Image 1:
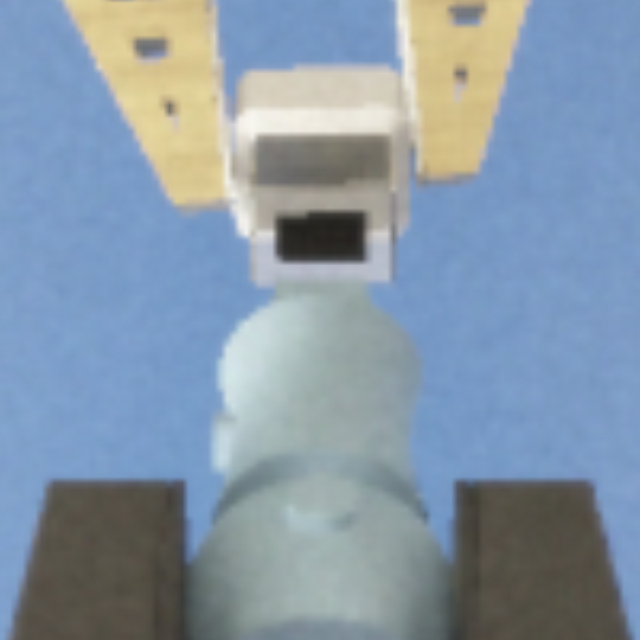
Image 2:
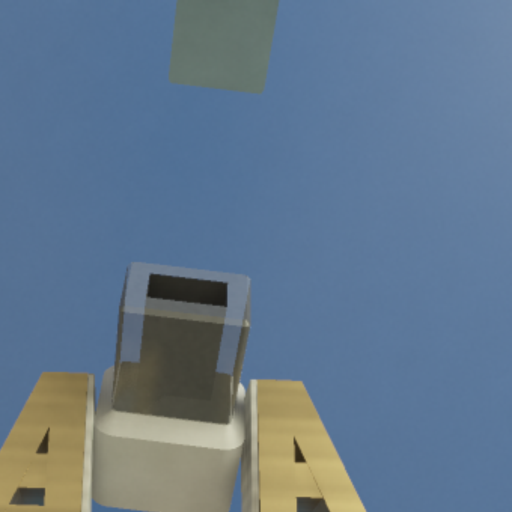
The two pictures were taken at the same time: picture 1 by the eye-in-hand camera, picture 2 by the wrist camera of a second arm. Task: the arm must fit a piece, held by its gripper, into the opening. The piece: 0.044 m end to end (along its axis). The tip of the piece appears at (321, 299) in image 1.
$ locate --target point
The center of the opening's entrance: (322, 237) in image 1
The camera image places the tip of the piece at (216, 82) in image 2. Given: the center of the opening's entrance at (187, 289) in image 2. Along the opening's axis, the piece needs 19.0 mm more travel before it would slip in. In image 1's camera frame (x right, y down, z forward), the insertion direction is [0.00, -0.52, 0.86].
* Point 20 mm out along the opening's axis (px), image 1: (321, 347)
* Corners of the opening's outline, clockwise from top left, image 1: (275, 213), (367, 211), (367, 262), (276, 263)
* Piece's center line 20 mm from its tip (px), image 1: (320, 451)
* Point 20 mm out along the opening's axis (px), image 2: (219, 53)
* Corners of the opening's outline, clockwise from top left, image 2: (149, 273), (227, 282), (227, 307), (145, 297)
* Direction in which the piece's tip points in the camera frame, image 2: [-0.09, 0.81, 0.58]
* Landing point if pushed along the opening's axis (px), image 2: (185, 309)
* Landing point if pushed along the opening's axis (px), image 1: (321, 197)
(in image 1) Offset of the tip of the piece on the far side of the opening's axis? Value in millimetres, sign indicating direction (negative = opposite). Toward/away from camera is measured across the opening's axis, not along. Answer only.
-3.3
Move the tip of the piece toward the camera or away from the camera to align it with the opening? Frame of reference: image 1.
Away
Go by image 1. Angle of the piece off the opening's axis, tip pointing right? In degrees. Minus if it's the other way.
0
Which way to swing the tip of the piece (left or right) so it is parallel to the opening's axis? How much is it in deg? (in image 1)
0°
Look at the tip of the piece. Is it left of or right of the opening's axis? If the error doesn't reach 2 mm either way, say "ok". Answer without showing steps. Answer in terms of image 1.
ok
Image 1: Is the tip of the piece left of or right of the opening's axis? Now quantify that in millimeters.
0.0 mm
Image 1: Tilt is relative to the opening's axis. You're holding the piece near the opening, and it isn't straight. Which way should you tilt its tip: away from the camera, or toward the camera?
away
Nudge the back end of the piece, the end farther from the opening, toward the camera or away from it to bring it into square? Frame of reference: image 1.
Toward the camera
